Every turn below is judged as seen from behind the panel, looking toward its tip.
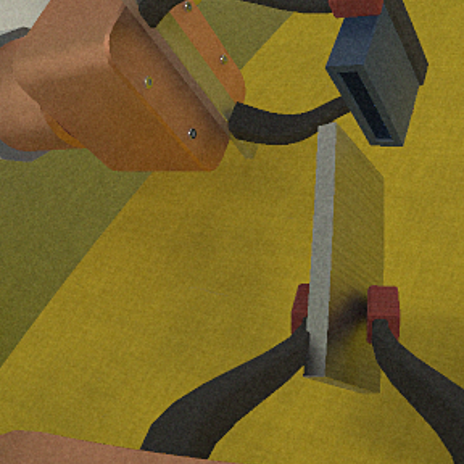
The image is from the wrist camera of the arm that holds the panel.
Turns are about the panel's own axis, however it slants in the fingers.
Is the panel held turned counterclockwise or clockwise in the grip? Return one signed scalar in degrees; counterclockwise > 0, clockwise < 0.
+24

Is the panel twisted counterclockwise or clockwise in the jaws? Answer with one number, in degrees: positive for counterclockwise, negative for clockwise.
+24
